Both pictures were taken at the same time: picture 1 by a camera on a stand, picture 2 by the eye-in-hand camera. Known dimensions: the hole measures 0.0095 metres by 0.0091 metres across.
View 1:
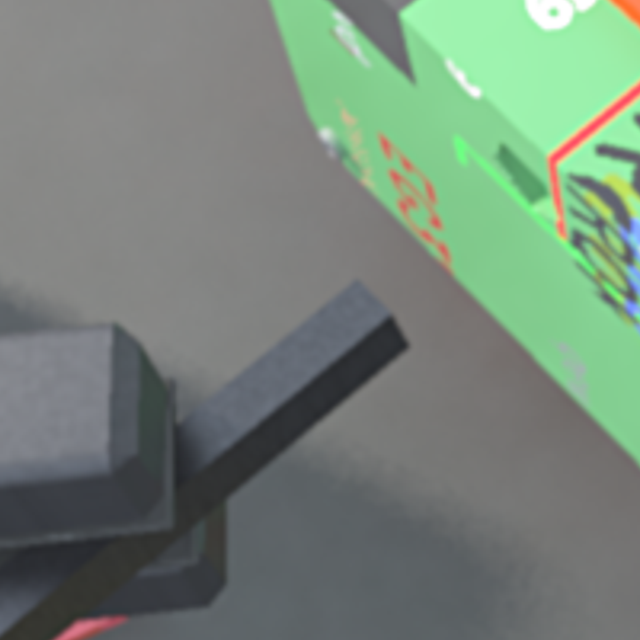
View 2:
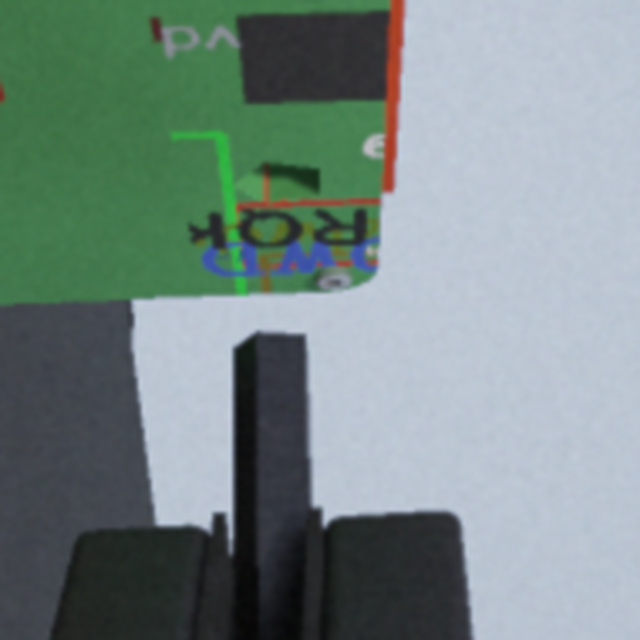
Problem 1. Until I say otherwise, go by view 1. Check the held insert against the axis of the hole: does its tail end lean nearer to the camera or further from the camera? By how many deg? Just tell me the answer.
0°
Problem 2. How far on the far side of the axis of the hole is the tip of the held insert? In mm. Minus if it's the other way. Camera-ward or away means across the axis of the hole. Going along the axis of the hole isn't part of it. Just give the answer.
0.8
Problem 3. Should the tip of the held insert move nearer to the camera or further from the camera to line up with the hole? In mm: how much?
0.8 mm nearer
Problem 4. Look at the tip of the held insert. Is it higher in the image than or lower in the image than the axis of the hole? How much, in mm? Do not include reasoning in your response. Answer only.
0.8 mm lower
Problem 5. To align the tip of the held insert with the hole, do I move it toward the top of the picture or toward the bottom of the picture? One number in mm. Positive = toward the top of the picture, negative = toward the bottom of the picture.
0.8
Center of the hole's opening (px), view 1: [526, 183]
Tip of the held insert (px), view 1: [381, 312]
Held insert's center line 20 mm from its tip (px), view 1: [210, 452]
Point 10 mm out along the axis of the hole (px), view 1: [446, 248]
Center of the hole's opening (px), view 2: [281, 183]
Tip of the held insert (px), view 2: [273, 345]
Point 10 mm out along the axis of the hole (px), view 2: [282, 268]
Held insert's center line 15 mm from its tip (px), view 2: [275, 490]
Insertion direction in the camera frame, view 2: [-0.05, -0.85, 0.52]
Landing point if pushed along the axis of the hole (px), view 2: [271, 185]
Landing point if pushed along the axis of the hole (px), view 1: [529, 190]
